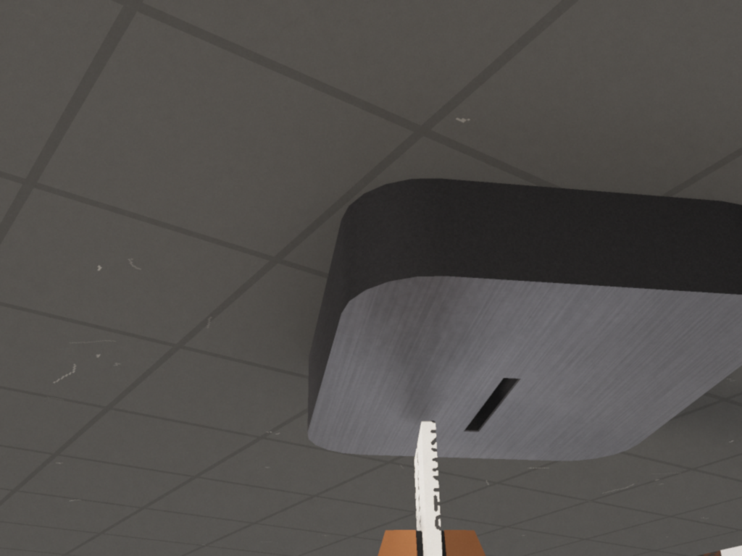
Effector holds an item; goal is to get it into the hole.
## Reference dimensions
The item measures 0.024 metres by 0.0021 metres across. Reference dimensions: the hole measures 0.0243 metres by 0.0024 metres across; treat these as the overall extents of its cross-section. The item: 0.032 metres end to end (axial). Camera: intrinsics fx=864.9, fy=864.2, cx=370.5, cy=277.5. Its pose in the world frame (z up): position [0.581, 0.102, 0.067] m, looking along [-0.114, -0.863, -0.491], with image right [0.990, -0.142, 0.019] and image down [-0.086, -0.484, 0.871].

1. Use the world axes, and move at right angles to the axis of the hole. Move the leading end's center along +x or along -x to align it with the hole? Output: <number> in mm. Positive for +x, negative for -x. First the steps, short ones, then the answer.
Move right ≈ 11.3 mm, along [1.00, -0.03, 0.00]
Move farther from the camera ≈ 1.4 mm, along [-0.03, -1.00, 0.00]
x: 11.3 × 1.0 + 1.4 × -0.03 = 11.3 mm
So: 11.3

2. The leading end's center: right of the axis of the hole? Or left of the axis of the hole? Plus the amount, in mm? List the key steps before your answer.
Leading end at (423, 441), hole at (490, 406)
Gap along the axis ≈ 5.8 mm
Pushed straight in, it lands at (422, 407)
Its miss has a component of 67.8 px left
Scale that way ≈ 6.01 px/mm
Offset = 67.8 / 6.01 = 11.3 mm
So: left, 11.3 mm

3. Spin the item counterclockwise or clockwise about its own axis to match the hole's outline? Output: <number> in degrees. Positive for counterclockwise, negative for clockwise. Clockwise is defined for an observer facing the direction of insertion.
-9

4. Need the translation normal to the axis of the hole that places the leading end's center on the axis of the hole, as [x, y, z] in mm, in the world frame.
[11.2, -1.8, 0.0]

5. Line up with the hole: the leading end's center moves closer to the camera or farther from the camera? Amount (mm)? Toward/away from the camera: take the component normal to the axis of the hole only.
farther, 1.4 mm

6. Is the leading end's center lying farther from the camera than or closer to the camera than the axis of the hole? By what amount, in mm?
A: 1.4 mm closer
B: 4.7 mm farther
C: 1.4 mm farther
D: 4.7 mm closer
A

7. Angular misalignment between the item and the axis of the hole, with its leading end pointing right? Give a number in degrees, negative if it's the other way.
1

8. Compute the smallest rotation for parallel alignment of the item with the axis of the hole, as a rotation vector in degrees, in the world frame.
[-3, 1, 0]

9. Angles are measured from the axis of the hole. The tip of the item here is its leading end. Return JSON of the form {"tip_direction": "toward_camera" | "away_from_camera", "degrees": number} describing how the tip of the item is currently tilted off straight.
{"tip_direction": "toward_camera", "degrees": 3}

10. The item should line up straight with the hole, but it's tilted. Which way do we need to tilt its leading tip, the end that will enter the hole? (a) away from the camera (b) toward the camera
a
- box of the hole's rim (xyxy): [464, 378, 519, 431]
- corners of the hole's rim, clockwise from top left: (504, 378), (519, 379), (477, 431), (464, 431)
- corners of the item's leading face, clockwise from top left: (421, 420), (435, 420), (426, 459), (414, 459)
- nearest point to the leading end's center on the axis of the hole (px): (493, 440)
